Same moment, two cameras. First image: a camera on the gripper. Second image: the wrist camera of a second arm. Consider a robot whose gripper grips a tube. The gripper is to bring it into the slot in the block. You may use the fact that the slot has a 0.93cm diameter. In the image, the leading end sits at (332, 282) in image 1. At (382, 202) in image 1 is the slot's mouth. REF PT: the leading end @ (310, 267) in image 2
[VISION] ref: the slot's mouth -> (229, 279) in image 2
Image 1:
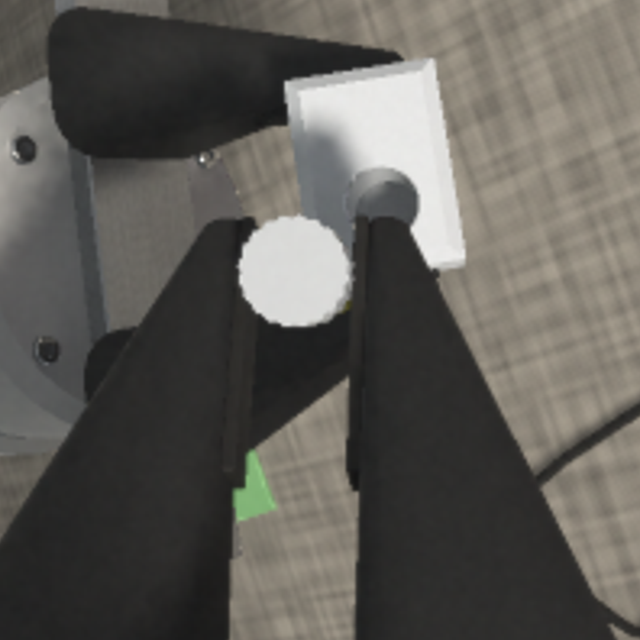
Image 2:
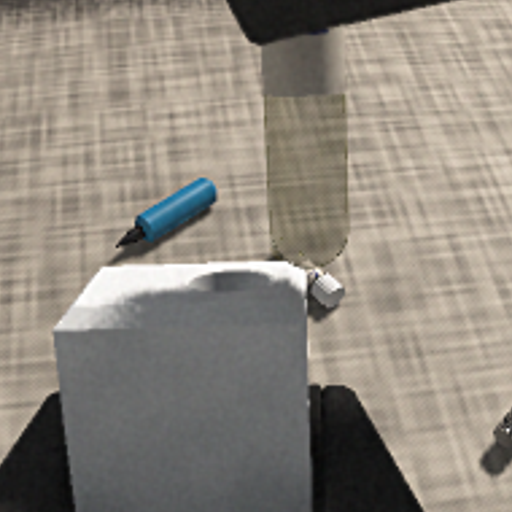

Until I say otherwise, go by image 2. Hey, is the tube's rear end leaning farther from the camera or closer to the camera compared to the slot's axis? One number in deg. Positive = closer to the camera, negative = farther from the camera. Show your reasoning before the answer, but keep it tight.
If it were straight, the tube would be seen about 75° from end-on
It's seen about 75° from end-on
Its rear end leans 75 - 75 = 0°
=> 0

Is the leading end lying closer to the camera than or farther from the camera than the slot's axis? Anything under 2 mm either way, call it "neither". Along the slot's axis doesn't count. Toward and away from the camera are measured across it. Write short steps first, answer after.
Leading end at (310, 267), slot at (229, 279)
Gap along the axis ≈ 3.1 mm
Pushed straight in, it lands at (311, 296)
Its miss has a component of 20.2 px closer to the camera
Scale that way ≈ 2.57 px/mm
Offset = 20.2 / 2.57 = 7.9 mm
=> closer

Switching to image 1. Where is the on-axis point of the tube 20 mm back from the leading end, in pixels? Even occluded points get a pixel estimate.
(314, 277)

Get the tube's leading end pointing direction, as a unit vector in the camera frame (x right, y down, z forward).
[0.06, 0.18, 0.98]

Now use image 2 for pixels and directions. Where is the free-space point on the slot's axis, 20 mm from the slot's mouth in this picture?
(220, 102)

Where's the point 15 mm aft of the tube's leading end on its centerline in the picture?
(305, 123)

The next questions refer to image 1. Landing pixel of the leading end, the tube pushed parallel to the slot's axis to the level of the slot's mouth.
(335, 283)

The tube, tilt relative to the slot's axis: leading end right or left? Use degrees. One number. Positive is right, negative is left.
0
